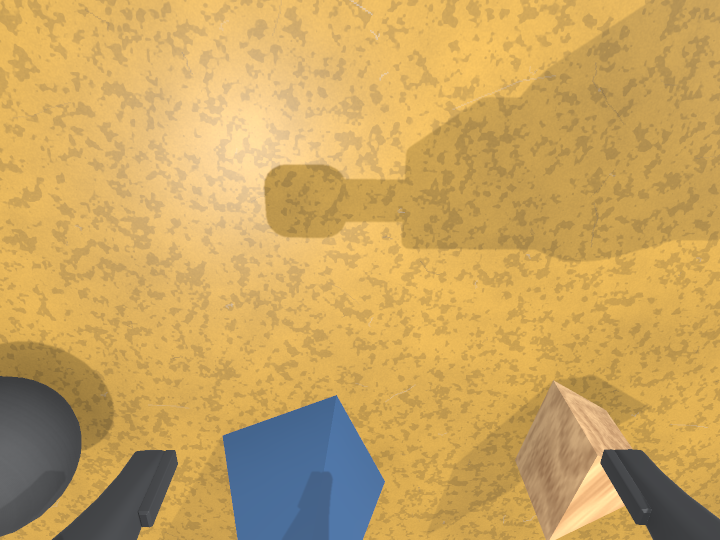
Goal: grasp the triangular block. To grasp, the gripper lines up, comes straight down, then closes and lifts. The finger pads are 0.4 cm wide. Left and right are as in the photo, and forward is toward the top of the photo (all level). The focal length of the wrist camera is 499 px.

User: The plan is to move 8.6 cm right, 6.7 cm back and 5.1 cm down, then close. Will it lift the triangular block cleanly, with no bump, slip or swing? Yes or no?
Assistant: No

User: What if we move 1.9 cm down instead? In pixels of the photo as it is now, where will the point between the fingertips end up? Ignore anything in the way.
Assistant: (385, 397)
